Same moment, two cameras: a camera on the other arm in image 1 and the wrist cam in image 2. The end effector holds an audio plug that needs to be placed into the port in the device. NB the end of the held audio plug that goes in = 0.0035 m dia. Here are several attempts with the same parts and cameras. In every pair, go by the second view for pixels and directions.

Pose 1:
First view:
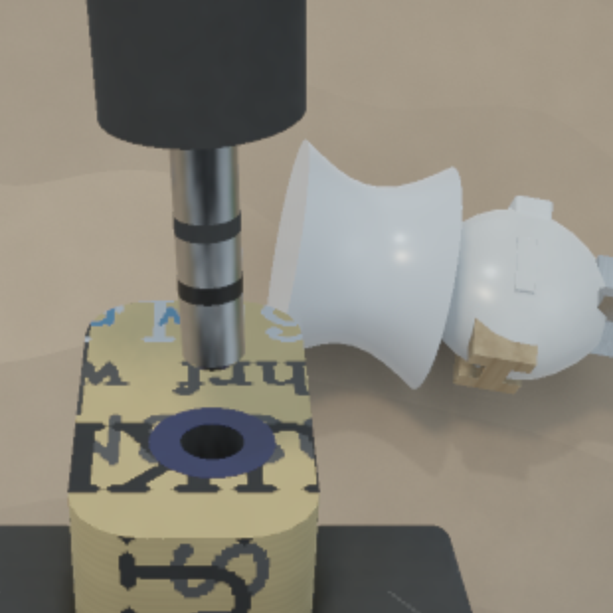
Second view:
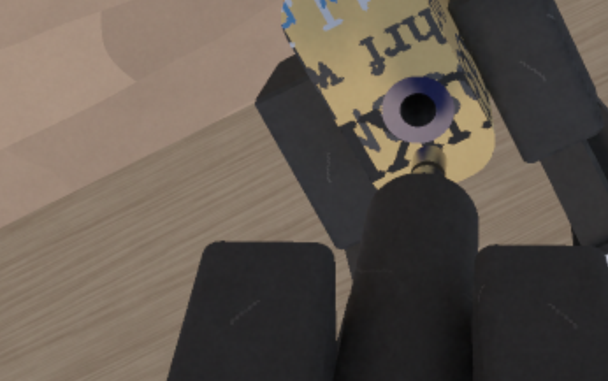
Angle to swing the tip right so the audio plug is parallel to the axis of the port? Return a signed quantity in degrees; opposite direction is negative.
-3

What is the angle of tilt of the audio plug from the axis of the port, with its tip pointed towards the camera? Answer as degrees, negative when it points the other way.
0

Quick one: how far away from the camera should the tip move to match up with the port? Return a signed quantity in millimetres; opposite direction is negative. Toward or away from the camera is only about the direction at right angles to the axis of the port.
-2.3
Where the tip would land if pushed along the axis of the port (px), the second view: [429, 130]
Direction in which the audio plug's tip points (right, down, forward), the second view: [0.05, -0.50, 0.87]

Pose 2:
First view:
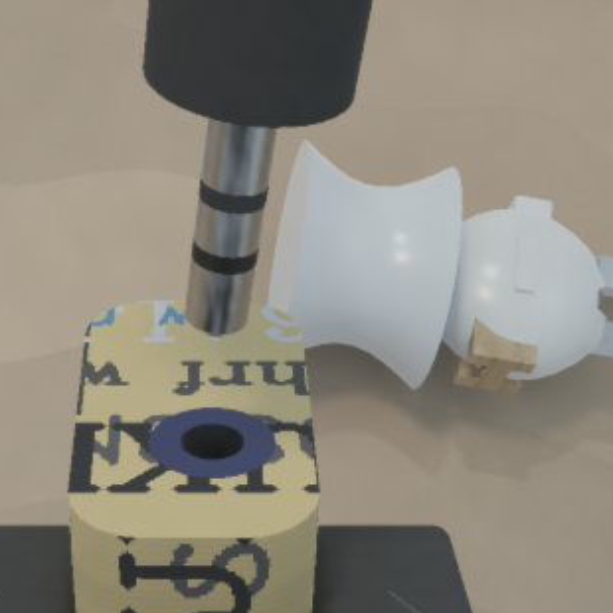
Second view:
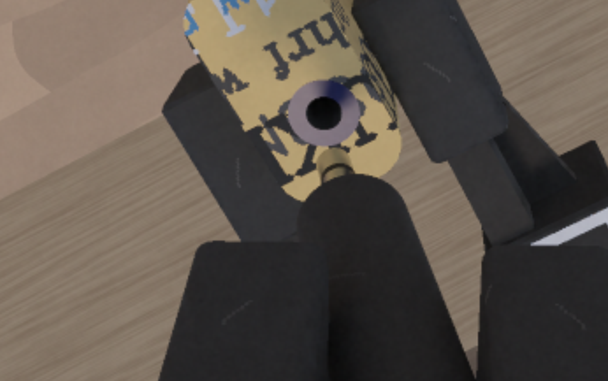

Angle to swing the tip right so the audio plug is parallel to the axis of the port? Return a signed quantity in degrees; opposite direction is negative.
7

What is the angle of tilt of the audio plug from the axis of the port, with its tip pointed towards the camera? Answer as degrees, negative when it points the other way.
0

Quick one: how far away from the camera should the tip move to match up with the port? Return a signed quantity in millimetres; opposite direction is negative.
-1.5
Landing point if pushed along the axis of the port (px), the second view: [332, 126]
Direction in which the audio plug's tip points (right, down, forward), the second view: [-0.19, -0.49, 0.85]
